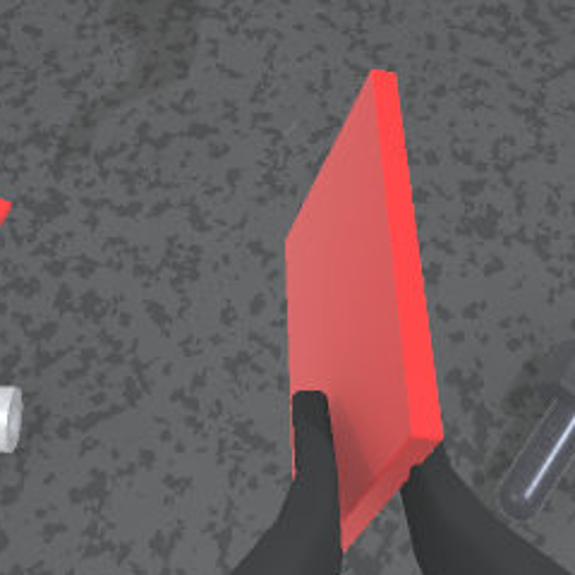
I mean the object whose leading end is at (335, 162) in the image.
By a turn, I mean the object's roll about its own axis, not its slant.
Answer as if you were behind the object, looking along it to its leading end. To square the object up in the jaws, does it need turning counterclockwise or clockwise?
counterclockwise
